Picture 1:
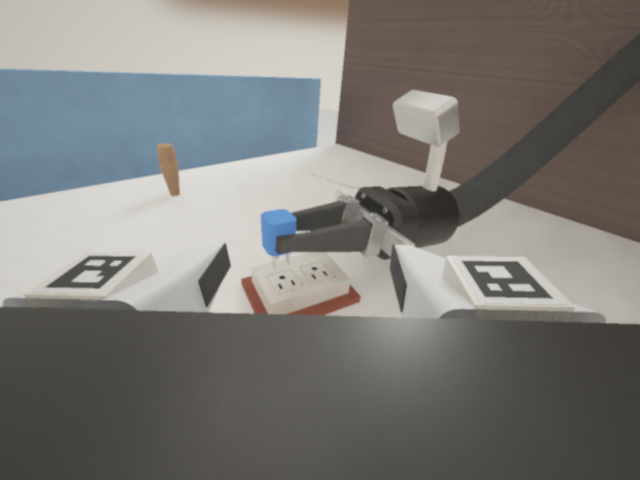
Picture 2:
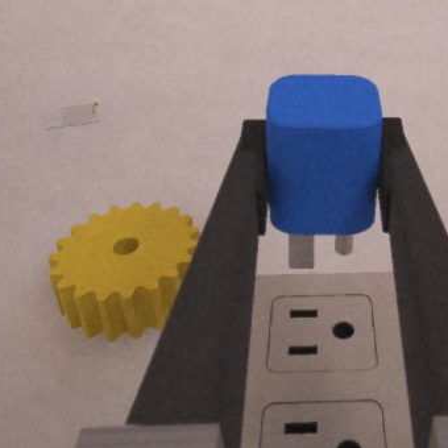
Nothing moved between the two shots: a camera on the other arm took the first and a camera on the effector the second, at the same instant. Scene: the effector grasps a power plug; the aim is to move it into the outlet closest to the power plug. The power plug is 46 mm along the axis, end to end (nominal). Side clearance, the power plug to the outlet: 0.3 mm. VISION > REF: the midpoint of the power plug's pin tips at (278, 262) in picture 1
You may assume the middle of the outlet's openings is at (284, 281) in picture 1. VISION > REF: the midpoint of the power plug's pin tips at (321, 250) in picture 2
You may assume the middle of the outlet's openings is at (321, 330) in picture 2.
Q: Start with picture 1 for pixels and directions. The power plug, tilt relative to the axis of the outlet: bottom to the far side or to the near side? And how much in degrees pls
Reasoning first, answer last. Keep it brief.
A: If it were straight, the power plug would be seen about 53° from end-on
It's seen about 54° from end-on
Its upper end leans 54 - 53 = 1° to the far side, so its bottom points to the near side
Answer: Near side, 1°

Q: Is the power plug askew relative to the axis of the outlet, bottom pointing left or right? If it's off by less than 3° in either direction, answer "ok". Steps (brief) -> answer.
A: Bottom at (278, 262)
30 mm back along its center line: (278, 232)
If it were straight, that would be at (278, 233)
The difference has a component of 0.4 px left
At about 1.21 px/mm, that's 0.4 / 1.21 = 0.3 mm
Its upper end leans asin(0.3 / 30) = 1° that way, so its bottom points right
Answer: ok

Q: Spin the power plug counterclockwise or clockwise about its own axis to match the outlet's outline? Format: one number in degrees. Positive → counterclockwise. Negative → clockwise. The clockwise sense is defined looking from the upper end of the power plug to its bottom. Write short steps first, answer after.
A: Across its bottom, its midline runs from (271, 263) to (286, 260)
Matched to the outlet, that would run from (271, 263) to (286, 260)
So it's rolled about 0°
Answer: 0

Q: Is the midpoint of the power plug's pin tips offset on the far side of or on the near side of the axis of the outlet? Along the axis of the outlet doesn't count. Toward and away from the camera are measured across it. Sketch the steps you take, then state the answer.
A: Picture 1: bottom at (278, 262), outlet at (284, 281)
Picture 2: bottom at (321, 250), outlet at (321, 330)
Let g be the gap along the axis, d the offset away from picture 1's camera, and s the offset to the right in picture 1
s ≈ -5.2 mm
In picture 1 it looks 16.9 mm out along the axis: 0.76 g + 0.65 d + 0.01 s = 16.9
In picture 2 it looks 0.3 mm across the axis (right is positive): 0.92 d - 0.38 s = 0.3
Solving: g = 23.9 mm, d = -1.8 mm
Answer: Near side

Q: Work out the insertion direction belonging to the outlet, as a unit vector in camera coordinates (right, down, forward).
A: [-0.07, 0.84, 0.53]

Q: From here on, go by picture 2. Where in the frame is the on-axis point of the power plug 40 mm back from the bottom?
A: (323, 118)

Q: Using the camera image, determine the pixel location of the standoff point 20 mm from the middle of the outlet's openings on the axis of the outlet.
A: (320, 276)

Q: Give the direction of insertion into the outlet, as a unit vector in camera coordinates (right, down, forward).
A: [0.00, 0.87, 0.49]

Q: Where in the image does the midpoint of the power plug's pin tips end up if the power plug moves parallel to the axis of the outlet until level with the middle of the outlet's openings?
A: (322, 315)

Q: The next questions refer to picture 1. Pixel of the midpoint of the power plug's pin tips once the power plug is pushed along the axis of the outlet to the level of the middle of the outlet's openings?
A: (279, 282)

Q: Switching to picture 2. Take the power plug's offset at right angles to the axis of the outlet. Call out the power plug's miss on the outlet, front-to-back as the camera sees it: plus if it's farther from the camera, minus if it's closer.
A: +5.5 mm

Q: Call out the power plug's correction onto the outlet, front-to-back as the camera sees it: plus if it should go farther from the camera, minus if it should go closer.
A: -5.5 mm
